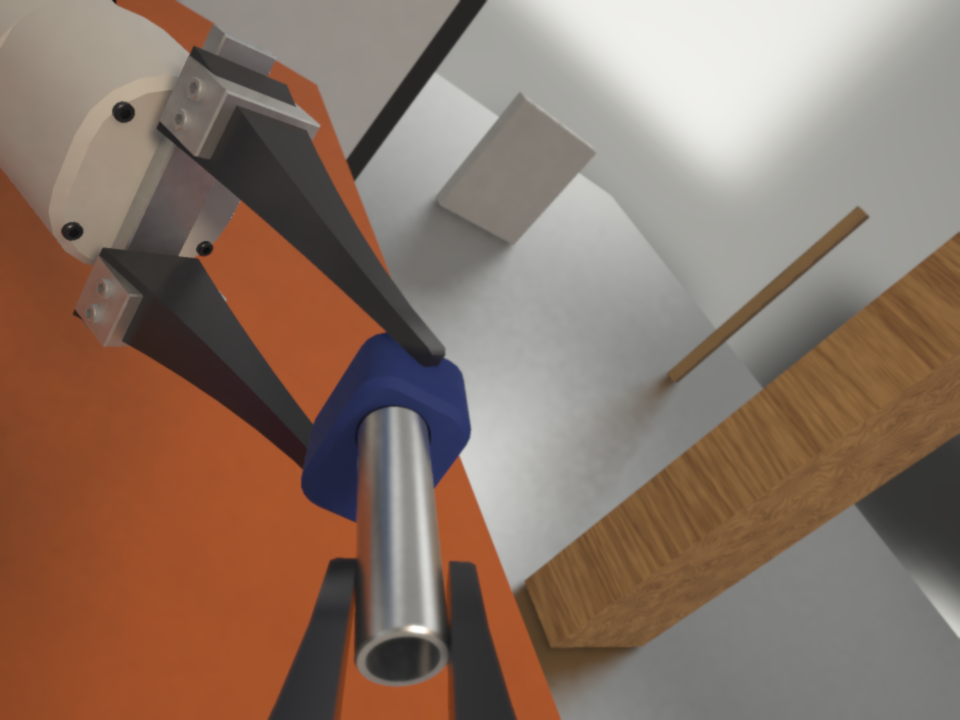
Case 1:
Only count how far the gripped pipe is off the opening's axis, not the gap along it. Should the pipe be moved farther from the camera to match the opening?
Yes

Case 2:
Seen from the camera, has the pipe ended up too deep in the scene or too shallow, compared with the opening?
Too shallow

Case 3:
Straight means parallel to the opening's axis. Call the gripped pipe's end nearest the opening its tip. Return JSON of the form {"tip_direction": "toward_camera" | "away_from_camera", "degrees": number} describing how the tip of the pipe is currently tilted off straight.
{"tip_direction": "toward_camera", "degrees": 7}

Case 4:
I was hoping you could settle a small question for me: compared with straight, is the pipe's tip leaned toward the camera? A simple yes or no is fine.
Yes

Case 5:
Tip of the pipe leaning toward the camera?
Yes

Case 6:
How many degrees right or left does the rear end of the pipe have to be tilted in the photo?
3° left.
